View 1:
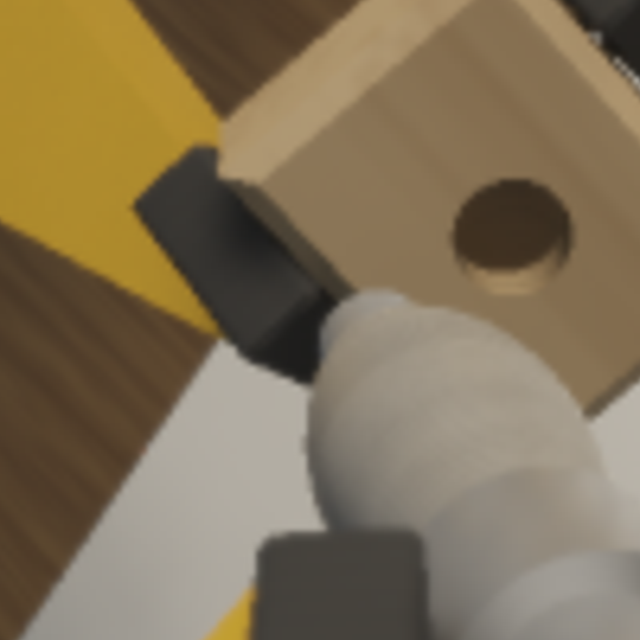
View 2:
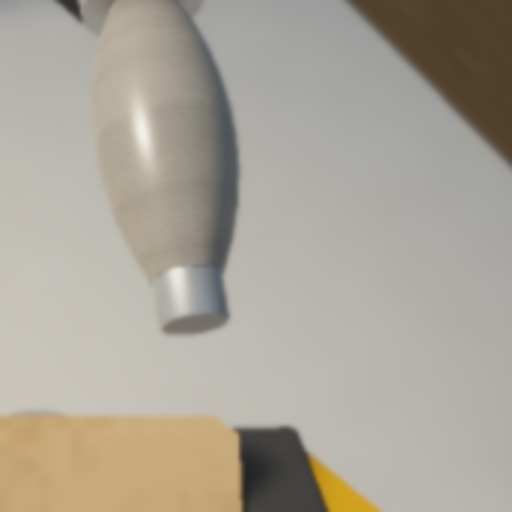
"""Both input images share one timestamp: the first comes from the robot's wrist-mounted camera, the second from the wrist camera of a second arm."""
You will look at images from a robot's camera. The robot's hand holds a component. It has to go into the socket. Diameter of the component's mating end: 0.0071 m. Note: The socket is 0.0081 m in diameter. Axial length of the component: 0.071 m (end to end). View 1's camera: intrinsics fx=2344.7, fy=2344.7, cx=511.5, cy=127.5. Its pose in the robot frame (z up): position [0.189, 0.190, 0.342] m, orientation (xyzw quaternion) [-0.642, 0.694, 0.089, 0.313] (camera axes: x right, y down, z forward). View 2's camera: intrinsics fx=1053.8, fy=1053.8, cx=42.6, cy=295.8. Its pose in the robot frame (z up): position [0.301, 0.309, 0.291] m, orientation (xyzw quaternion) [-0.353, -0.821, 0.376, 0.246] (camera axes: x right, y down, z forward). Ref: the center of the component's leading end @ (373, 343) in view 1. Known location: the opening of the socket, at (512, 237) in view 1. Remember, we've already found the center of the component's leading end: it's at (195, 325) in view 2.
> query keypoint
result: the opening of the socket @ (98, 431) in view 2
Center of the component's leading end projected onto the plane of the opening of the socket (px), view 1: (366, 292)
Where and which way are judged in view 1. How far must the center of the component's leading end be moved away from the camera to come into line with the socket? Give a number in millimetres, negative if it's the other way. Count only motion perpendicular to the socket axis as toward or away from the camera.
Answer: -1
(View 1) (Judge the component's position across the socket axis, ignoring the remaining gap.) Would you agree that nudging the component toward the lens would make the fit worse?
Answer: No
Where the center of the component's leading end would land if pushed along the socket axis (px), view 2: (198, 428)
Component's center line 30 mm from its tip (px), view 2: (151, 64)
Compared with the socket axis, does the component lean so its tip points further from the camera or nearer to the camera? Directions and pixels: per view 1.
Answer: Nearer
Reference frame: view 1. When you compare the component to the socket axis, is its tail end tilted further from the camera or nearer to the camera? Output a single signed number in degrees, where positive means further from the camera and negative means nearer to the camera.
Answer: 2
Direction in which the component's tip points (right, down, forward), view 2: [0.11, 0.94, -0.33]
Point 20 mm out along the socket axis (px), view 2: (96, 241)
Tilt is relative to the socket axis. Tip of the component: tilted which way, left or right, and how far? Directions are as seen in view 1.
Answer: 9° to the left
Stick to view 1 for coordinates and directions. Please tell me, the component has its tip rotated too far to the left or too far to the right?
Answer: Too far to the left.
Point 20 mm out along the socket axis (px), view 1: (547, 336)
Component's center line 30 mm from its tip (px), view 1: (495, 539)
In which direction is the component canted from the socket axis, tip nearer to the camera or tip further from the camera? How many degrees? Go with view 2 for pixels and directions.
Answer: Nearer, 6 deg
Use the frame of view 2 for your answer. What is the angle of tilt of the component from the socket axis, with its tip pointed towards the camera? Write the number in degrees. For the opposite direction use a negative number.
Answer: 6
